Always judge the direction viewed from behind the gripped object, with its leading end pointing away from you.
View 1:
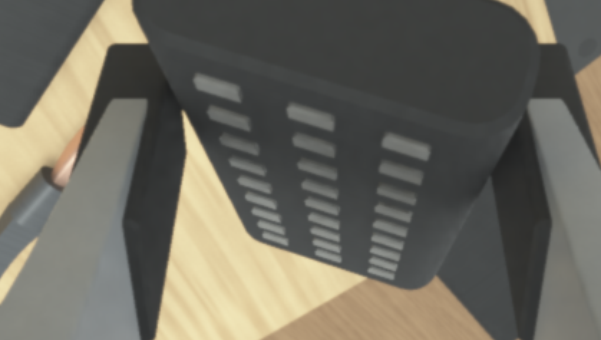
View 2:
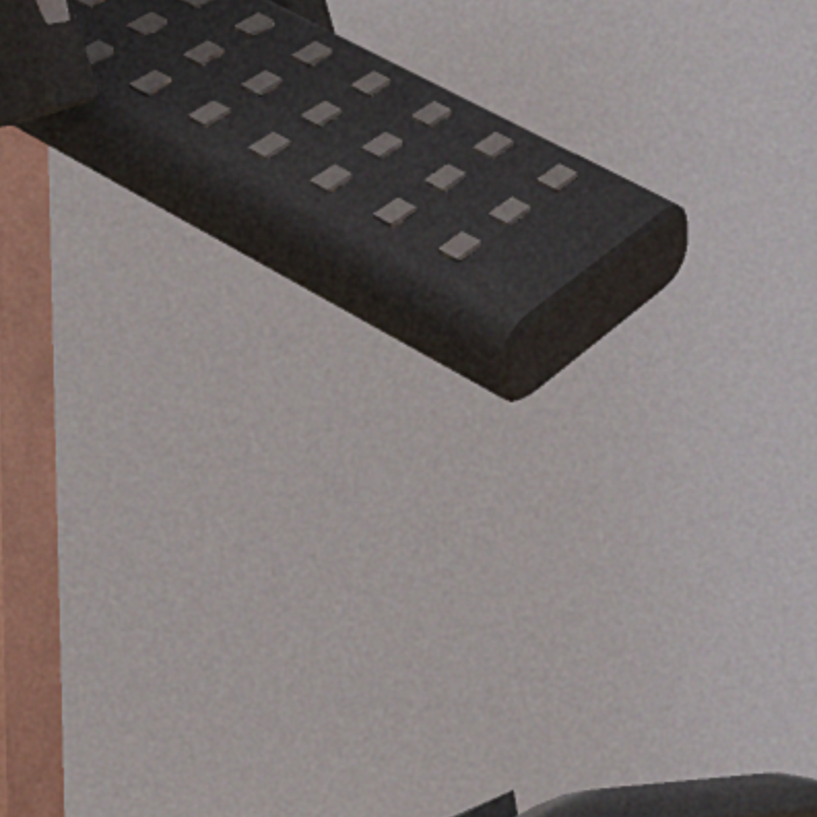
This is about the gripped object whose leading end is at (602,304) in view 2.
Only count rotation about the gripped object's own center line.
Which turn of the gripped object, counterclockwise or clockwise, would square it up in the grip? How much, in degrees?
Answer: 17.9° counterclockwise
